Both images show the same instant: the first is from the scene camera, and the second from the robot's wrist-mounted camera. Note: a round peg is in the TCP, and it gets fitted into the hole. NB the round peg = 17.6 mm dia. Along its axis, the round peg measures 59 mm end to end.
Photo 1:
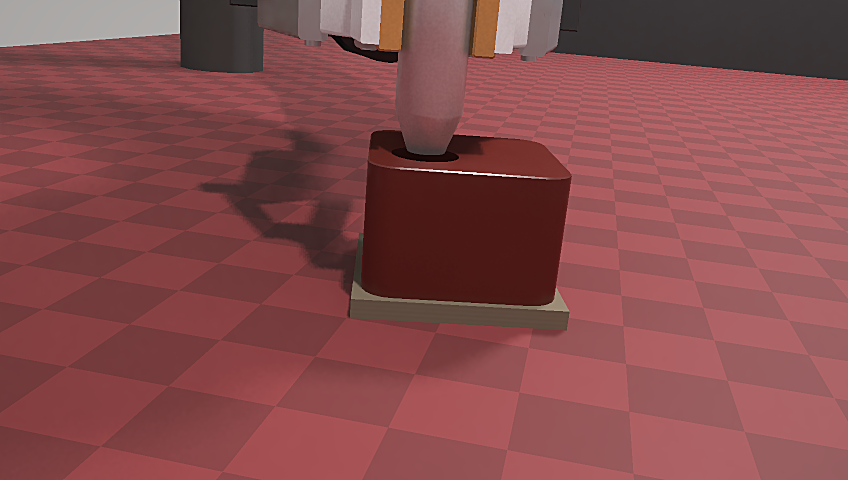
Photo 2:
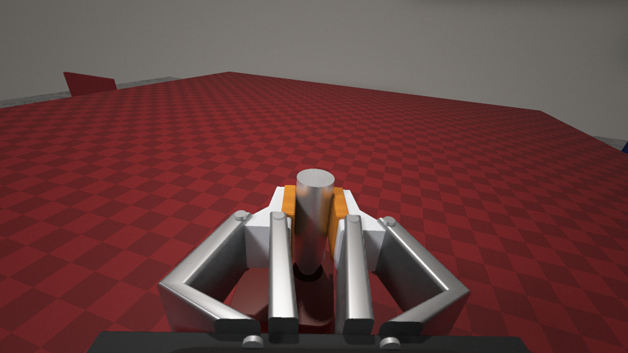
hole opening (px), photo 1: (425, 154)
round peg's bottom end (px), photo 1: (425, 151)
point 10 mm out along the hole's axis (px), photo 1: (428, 116)
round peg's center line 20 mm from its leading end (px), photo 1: (432, 72)
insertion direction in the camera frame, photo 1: [-0.08, 0.94, 0.32]
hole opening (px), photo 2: (307, 269)
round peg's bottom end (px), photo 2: (307, 268)
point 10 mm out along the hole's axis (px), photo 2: (308, 256)
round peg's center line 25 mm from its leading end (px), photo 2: (310, 234)
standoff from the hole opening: 0.9 mm
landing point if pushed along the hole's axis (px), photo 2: (307, 269)
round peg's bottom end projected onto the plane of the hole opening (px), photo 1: (425, 154)
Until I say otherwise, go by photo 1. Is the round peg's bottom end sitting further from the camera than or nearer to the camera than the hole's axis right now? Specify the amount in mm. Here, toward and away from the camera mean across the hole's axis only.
0.0 mm
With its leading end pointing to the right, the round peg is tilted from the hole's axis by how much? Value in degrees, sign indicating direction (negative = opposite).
0
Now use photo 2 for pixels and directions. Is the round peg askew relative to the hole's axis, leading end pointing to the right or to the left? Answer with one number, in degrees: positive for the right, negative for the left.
0
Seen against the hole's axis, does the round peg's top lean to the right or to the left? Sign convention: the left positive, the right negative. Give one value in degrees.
0
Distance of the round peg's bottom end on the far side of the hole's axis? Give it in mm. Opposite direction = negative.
0.0
